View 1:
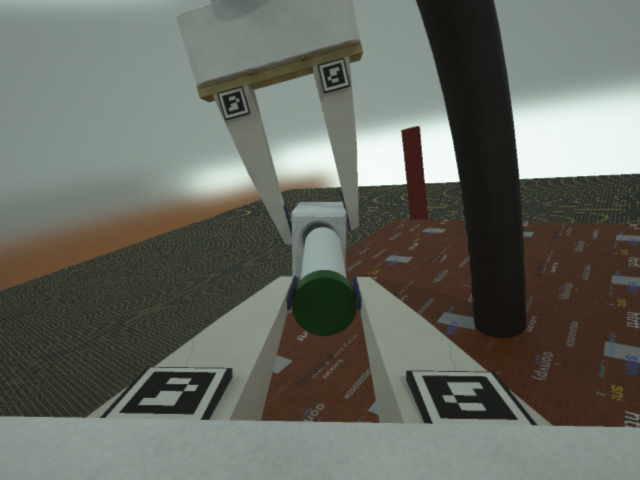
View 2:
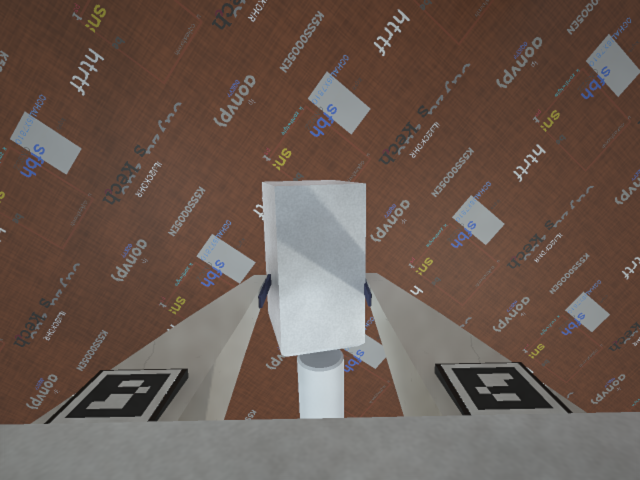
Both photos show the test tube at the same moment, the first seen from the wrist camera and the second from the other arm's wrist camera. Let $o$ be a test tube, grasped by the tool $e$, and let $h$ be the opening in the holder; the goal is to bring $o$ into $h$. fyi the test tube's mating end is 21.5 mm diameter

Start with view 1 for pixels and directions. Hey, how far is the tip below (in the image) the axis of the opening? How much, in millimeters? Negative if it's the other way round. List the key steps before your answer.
Tip at (322, 243), opening at (319, 240)
Gap along the axis ≈ 10.2 mm
Pushed straight in, it lands at (322, 240)
Its miss has a component of 0.4 px up in the image
Scale that way ≈ 1.52 px/mm
Offset = 0.4 / 1.52 = 0.3 mm
Final answer: -0.3
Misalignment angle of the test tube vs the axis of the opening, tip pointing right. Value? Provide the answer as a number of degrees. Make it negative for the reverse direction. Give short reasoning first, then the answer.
Tip at (322, 243)
50 mm back along its center line: (323, 274)
If it were straight, that would be at (320, 266)
The difference has a component of 3.0 px right
At about 2.07 px/mm, that's 3.0 / 2.07 = 1.4 mm
Its back end leans asin(1.4 / 50) = 2° that way, so its tip points left
Final answer: -2
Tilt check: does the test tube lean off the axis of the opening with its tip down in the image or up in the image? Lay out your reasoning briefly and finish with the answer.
Tip at (322, 243)
50 mm back along its center line: (323, 274)
If it were straight, that would be at (320, 266)
The difference has a component of 8.6 px down in the image
At about 1.99 px/mm, that's 8.6 / 1.99 = 4.3 mm
Its back end leans asin(4.3 / 50) = 5° that way, so its tip points up in the image
Final answer: Up
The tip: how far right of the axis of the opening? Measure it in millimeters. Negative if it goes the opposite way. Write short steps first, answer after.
Tip at (322, 243), opening at (319, 240)
Gap along the axis ≈ 10.2 mm
Pushed straight in, it lands at (322, 240)
Its miss has a component of 3.8 px right
Scale that way ≈ 1.56 px/mm
Offset = 3.8 / 1.56 = 2.4 mm
Final answer: 2.4
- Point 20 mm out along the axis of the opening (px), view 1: (318, 247)
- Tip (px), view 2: (320, 355)
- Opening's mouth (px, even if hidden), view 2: (314, 334)
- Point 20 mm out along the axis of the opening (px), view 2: (315, 374)
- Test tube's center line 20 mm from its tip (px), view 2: (321, 391)
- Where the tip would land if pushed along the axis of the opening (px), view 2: (319, 334)
